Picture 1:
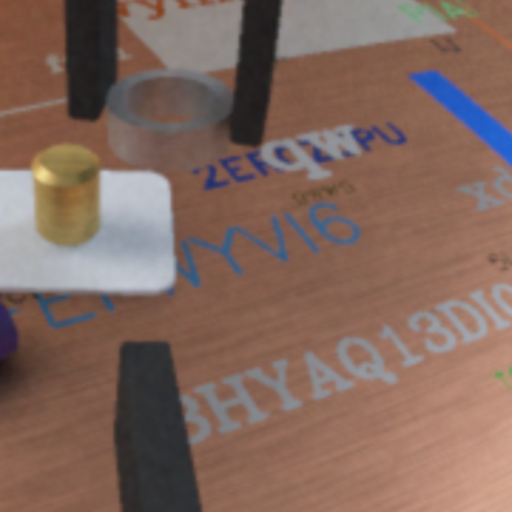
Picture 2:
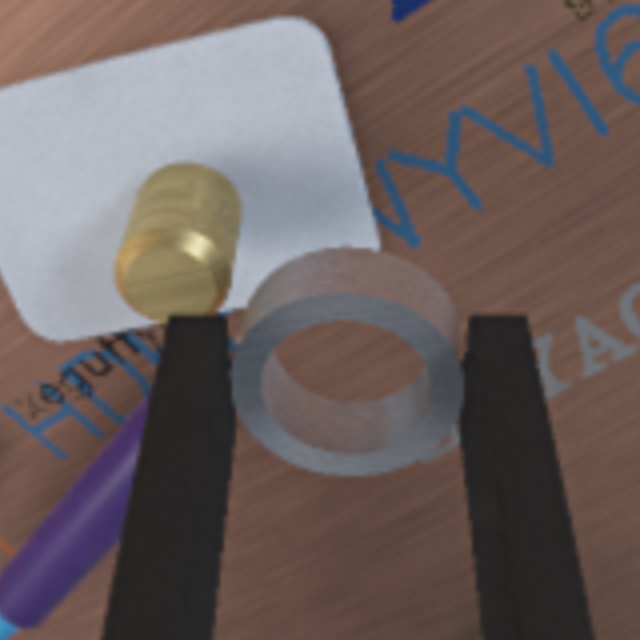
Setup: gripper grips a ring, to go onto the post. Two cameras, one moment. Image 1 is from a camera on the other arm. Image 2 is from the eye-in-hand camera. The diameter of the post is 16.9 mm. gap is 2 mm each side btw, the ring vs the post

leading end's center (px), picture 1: [170, 138]
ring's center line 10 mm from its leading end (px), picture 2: [346, 388]
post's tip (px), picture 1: [66, 159]
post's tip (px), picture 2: [170, 286]
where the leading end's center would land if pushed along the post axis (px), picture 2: [351, 289]

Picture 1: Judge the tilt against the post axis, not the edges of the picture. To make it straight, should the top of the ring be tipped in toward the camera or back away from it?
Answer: It should be tipped 3 degrees in toward the camera.

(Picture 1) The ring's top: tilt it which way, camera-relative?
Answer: Toward the camera.
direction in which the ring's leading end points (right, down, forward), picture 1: [0.08, 0.72, 0.68]
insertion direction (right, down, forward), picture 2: [-0.01, -0.57, 0.82]

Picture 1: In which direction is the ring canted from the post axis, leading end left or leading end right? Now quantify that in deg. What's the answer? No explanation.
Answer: right, 3 deg

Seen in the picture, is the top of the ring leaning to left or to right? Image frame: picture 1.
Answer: left
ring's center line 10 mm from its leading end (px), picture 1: [170, 99]
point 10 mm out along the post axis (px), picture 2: [159, 330]
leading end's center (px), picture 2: [351, 340]
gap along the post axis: 11 mm

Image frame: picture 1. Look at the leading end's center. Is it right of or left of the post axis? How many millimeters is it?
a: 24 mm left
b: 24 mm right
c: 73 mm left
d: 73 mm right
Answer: b

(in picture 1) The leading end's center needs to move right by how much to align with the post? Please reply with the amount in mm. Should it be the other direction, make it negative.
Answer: -24
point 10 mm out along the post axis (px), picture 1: [65, 124]

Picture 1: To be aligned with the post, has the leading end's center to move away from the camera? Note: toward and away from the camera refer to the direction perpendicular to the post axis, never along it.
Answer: yes

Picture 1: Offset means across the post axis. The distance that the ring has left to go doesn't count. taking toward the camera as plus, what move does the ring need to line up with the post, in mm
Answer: -6 mm
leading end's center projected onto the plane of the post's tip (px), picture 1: [167, 176]
